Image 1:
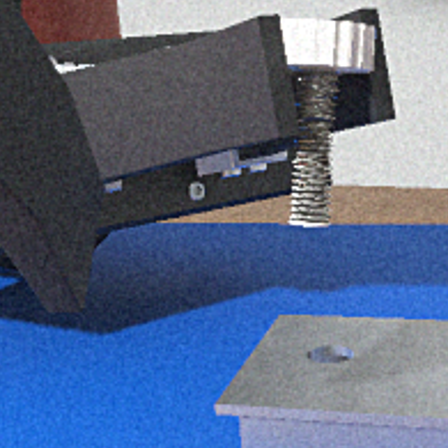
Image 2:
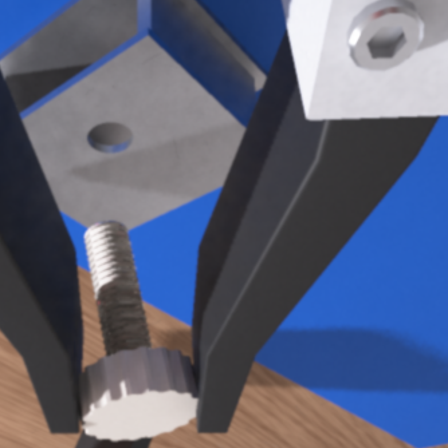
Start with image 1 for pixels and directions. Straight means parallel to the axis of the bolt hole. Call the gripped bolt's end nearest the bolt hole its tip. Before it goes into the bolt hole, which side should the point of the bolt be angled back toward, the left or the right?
It should be angled back toward the right.
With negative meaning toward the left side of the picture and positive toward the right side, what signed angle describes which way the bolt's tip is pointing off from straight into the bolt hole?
-6°
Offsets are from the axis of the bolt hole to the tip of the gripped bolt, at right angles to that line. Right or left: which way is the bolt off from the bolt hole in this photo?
It's off to the left.
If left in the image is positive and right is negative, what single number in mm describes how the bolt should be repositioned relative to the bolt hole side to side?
-3.0 mm
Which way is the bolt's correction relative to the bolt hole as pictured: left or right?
Right
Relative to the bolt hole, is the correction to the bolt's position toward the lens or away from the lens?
Toward the lens
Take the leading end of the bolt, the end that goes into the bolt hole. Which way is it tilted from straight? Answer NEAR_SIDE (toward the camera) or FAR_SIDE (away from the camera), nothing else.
NEAR_SIDE
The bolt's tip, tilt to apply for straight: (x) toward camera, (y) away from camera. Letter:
y
